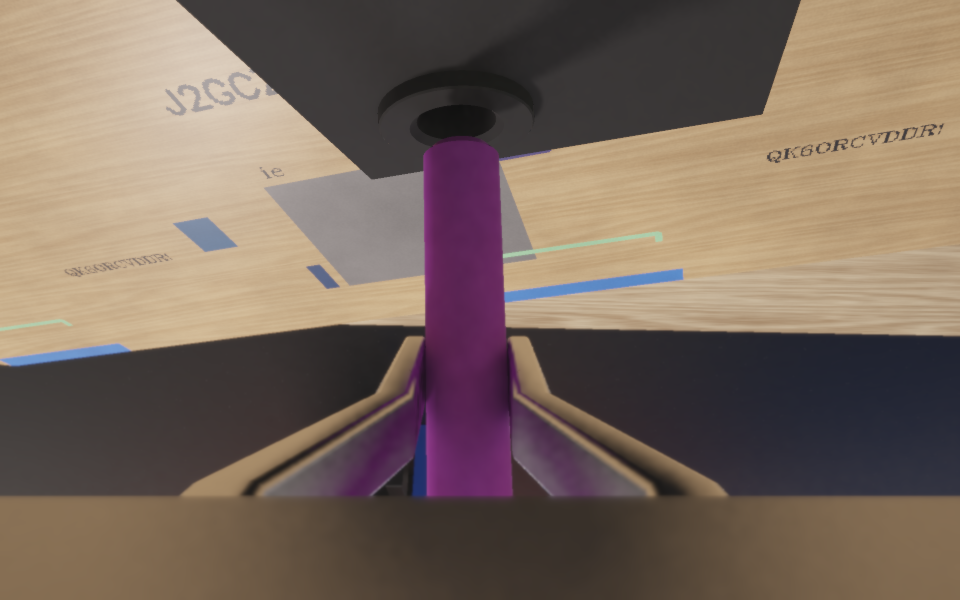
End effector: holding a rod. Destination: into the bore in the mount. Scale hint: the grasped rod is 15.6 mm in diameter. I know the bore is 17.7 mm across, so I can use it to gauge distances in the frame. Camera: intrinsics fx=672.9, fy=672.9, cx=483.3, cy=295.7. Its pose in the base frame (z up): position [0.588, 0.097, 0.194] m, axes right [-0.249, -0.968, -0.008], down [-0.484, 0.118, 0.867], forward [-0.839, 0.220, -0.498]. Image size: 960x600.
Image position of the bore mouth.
[457, 128]
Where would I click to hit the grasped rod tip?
[460, 148]
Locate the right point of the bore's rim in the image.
[496, 126]
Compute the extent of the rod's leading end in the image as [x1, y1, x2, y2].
[433, 135, 488, 160]
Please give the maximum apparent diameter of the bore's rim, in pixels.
79
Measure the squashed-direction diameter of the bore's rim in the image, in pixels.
37
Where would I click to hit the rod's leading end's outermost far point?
[461, 160]
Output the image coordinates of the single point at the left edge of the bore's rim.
[417, 130]
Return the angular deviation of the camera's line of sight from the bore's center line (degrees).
63.1
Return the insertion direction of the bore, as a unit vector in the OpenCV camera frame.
[-0.07, -0.97, 0.22]
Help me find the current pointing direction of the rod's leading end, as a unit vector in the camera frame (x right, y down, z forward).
[-0.03, -0.97, 0.23]
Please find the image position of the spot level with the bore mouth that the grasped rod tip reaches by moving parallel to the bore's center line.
[458, 110]
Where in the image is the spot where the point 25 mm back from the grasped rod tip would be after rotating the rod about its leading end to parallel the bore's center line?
[468, 264]
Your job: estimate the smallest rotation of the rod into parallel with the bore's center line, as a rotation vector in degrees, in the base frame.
[2, -1, 1]
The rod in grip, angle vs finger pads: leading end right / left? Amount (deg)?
1.8° left
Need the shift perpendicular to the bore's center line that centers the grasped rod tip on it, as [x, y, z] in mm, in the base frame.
[-7.4, 2.6, -2.3]
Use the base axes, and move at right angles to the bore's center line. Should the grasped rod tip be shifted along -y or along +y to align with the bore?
+y
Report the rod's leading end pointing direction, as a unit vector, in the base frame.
[0.28, -0.03, -0.96]
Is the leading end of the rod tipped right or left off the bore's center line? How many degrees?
2.1° right
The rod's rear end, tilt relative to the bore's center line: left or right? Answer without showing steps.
Left
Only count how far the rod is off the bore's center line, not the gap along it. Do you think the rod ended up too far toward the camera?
Yes
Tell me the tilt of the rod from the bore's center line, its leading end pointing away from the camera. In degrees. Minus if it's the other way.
0.5
